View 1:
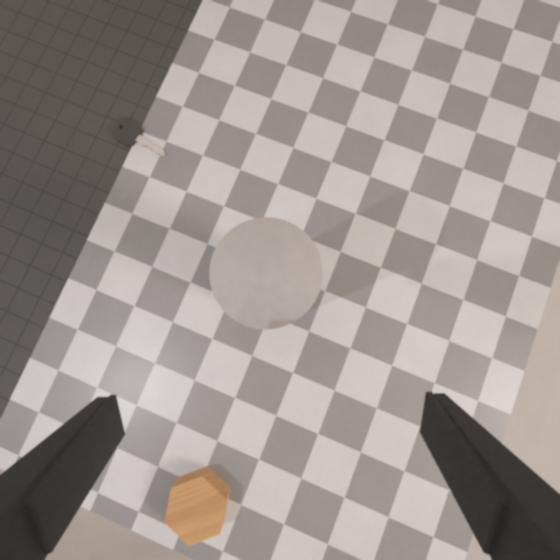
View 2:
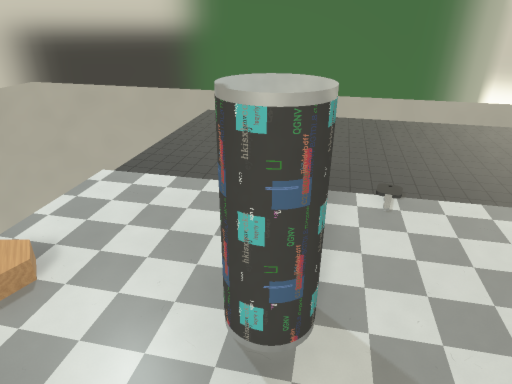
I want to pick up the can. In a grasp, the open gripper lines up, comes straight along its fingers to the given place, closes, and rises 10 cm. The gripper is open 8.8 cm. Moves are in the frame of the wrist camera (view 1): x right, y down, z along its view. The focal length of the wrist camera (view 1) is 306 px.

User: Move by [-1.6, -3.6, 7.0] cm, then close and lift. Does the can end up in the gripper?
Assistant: Yes.
